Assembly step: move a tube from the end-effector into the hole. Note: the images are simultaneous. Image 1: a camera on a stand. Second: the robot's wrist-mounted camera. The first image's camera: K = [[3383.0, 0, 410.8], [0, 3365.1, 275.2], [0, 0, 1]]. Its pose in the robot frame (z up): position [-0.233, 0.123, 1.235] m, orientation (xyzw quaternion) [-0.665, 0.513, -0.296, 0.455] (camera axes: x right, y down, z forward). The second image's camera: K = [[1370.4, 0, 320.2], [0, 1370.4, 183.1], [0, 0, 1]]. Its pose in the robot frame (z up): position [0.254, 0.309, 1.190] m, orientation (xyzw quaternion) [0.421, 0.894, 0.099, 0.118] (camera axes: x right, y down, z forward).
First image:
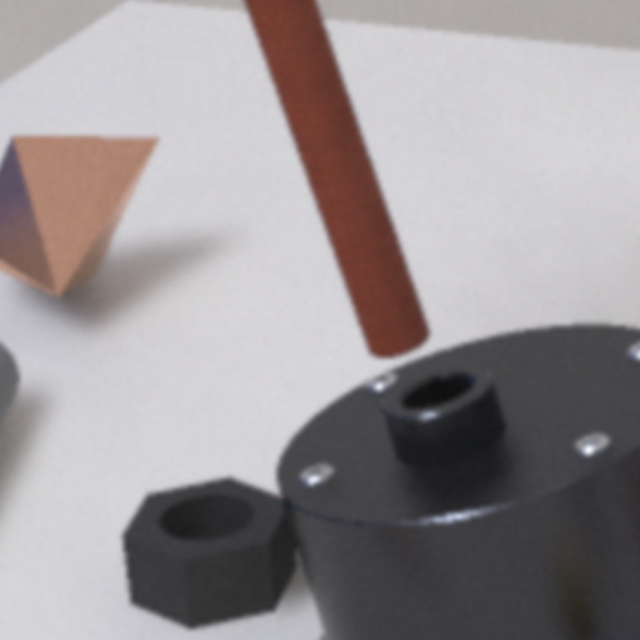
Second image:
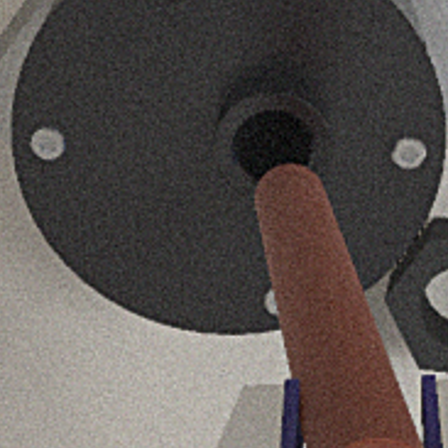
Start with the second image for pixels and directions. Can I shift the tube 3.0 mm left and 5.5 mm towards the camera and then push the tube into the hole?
No. Tilt the tube's rear end 4° left and 7° away from the camera, pivoting on its leading end. Then make that move, and guide it straight in.
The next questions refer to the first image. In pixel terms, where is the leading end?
[399, 340]
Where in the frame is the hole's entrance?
[436, 390]
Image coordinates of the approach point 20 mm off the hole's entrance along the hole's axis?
[409, 299]
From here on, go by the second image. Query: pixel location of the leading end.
[289, 198]
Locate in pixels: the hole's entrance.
[273, 149]
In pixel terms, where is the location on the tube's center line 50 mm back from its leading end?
[317, 292]
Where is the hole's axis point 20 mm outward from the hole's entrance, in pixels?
[273, 191]
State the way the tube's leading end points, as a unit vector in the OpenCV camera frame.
[-0.11, -0.27, 0.96]
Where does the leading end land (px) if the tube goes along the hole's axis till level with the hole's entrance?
[289, 175]
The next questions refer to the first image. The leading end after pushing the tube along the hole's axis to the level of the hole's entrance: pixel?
[413, 388]
